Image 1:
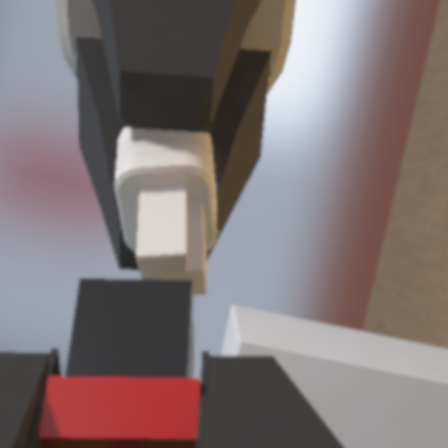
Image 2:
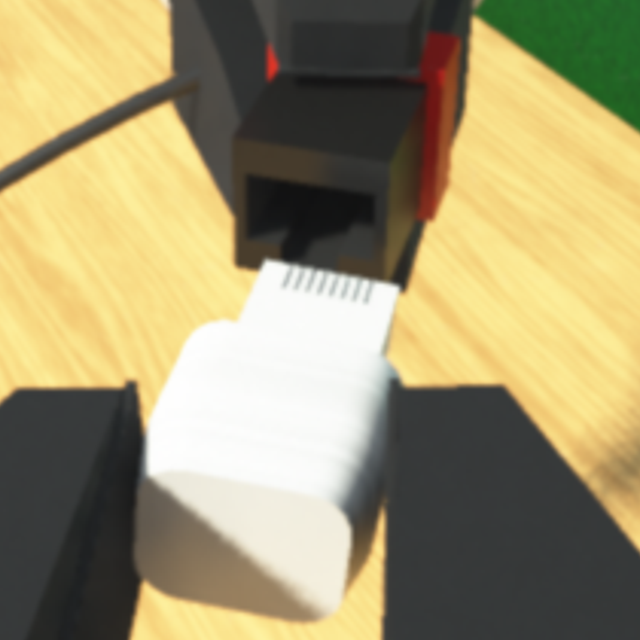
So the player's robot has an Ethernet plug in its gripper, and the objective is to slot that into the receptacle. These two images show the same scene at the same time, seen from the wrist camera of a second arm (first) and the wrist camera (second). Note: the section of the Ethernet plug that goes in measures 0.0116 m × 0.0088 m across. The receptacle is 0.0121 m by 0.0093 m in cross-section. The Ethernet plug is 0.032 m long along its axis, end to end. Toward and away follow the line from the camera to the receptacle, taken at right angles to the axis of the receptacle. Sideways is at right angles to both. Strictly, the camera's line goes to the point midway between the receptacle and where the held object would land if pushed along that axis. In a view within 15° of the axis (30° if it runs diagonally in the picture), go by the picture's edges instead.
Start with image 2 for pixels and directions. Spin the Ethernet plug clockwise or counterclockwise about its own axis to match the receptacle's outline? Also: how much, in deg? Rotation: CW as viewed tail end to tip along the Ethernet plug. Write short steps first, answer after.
Across its tip, its midline runs from (263, 291) to (394, 317)
Matched to the receptacle, that would run from (263, 295) to (394, 313)
So it's rolled about 4° clockwise
Final answer: counterclockwise, 4 deg
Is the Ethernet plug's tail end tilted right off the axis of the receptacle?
yes
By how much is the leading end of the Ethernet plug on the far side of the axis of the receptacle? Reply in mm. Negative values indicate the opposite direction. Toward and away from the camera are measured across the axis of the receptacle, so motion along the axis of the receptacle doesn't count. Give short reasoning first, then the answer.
Image 2: tip at (328, 304), receptacle at (309, 217)
Image 1: tip at (165, 286), receptacle at (139, 316)
Let g be the gap along the axis, d the offset away from image 2's camera, and s the offset to the right in image 2
s ≈ 4.9 mm
In image 2 it looks 5.8 mm out along the axis: 0.57 g + 0.82 d - 0.03 s = 5.8
In image 1 it looks 3.2 mm across the axis (right is positive): 0.88 d + 0.47 s = 3.2
Solving: g = 9.0 mm, d = 1.0 mm
Final answer: +1.0
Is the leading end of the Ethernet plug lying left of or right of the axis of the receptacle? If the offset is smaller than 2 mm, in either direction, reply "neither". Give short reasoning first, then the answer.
Tip at (328, 304), receptacle at (309, 217)
Gap along the axis ≈ 9.0 mm
Pushed straight in, it lands at (354, 250)
Its miss has a component of 54.6 px right
Scale that way ≈ 11.04 px/mm
Offset = 54.6 / 11.04 = 4.9 mm
Final answer: right
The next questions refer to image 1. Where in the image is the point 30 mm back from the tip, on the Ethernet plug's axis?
(168, 154)
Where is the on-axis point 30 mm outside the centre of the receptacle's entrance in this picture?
(154, 161)
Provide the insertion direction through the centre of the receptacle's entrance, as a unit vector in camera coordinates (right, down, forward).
[0.01, 0.78, -0.62]
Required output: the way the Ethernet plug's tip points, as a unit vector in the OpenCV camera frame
[0.05, 0.74, -0.67]
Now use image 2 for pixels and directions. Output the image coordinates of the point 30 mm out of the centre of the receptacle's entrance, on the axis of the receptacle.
(203, 418)
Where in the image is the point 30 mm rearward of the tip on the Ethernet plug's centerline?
(248, 527)
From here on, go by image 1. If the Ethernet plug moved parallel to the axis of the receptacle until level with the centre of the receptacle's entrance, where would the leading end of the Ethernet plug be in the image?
(162, 337)
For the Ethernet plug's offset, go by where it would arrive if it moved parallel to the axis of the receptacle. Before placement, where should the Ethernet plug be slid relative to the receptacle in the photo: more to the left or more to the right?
It should be slid more to the left.
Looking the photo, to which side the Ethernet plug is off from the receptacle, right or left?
Right
